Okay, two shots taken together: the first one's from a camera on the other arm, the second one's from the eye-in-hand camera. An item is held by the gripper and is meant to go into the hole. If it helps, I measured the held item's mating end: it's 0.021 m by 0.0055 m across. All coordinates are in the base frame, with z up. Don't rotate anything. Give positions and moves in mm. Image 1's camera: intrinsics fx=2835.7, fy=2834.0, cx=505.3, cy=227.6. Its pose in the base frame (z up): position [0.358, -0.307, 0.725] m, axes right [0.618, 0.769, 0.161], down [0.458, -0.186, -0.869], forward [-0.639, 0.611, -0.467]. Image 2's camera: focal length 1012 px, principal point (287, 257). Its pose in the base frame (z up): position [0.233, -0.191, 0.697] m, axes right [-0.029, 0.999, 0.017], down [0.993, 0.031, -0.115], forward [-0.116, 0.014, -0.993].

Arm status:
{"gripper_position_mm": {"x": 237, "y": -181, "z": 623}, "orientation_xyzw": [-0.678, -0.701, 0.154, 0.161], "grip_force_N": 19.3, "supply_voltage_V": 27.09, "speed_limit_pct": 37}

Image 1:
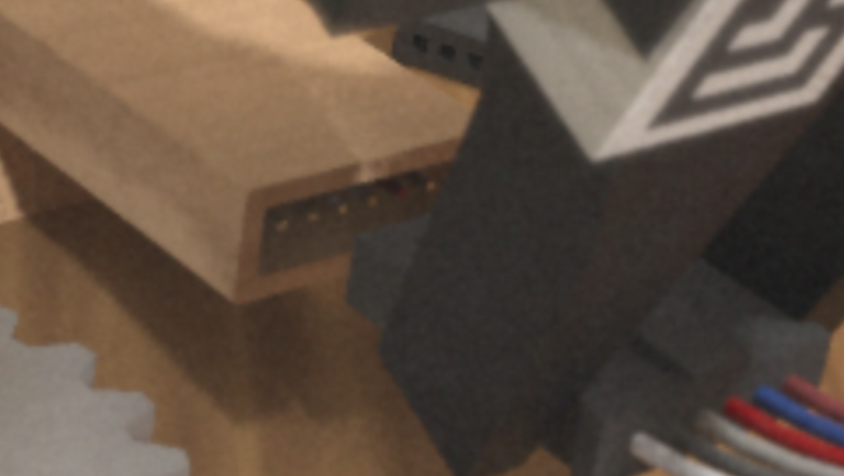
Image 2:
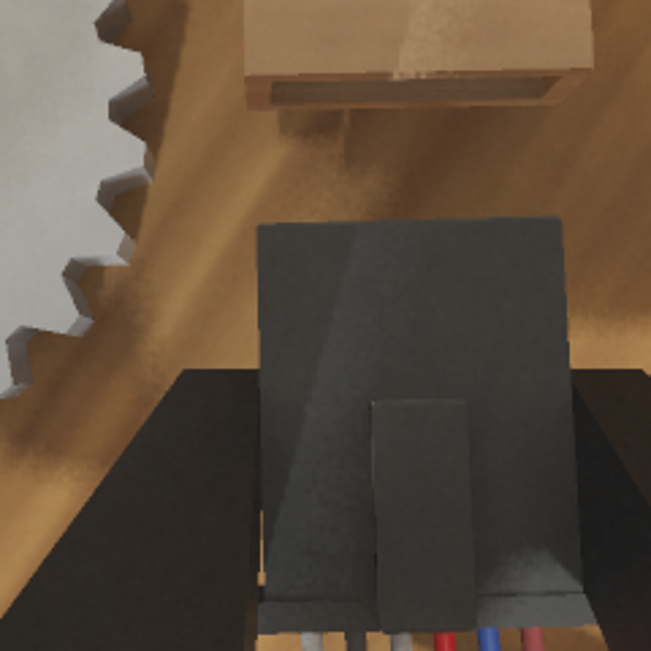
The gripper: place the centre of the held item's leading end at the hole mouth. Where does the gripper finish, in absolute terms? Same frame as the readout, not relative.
{"x": 226, "y": -180, "z": 619}
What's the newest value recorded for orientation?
[-0.678, -0.701, 0.154, 0.161]
